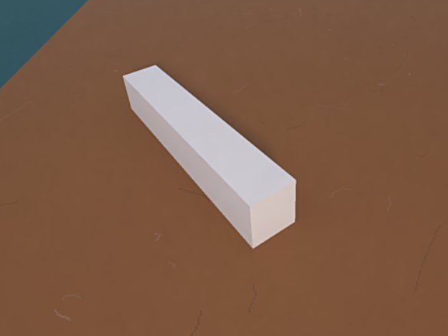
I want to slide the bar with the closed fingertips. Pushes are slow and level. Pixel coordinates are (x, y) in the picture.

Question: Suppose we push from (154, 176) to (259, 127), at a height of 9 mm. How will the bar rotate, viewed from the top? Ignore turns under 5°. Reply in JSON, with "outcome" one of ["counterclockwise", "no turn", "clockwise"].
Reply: {"outcome": "counterclockwise"}
